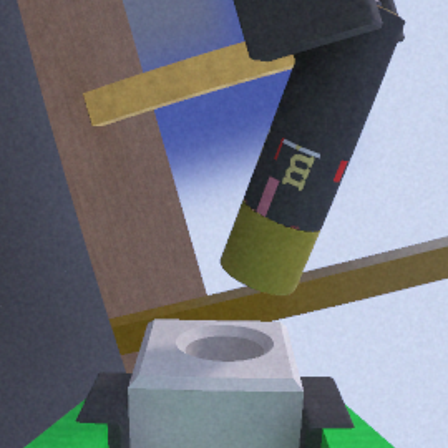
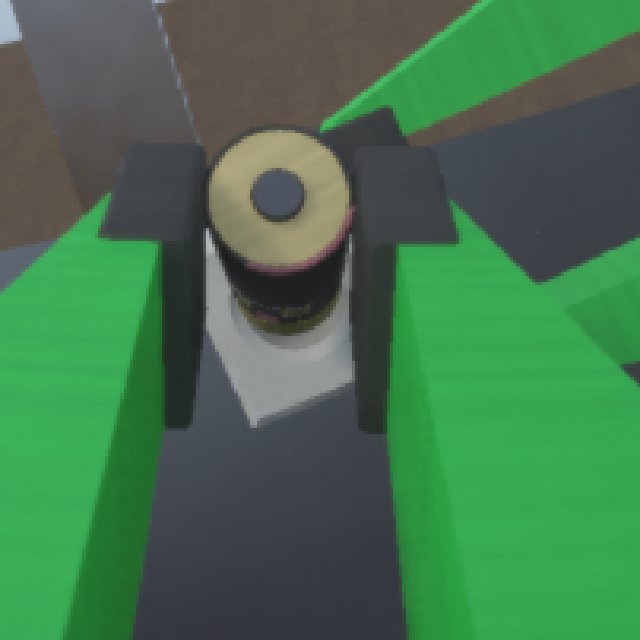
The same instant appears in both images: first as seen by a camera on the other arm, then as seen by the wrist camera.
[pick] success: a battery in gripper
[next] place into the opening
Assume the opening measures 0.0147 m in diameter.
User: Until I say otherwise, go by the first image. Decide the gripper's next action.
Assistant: Swing the battery's tail end 18.6 degrees to the left and 7.0 degrees further from the camera, pivoting on its tip. Move the battery 5.4 mm to the left and 1.2 mm further from the camera. Then slide it straight in.
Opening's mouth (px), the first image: (224, 341)
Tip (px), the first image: (257, 275)
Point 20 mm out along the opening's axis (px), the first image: (227, 235)
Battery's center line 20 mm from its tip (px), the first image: (299, 171)
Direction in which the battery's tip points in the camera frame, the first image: [-0.32, 0.87, 0.38]
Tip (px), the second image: (287, 282)
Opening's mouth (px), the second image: (294, 302)
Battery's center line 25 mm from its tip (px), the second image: (283, 247)
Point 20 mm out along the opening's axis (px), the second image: (293, 334)
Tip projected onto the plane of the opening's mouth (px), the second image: (287, 264)
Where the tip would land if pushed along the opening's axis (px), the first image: (254, 345)

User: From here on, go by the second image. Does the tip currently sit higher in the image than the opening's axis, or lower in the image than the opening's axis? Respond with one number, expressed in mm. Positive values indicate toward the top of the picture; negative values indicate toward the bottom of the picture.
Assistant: 5.5
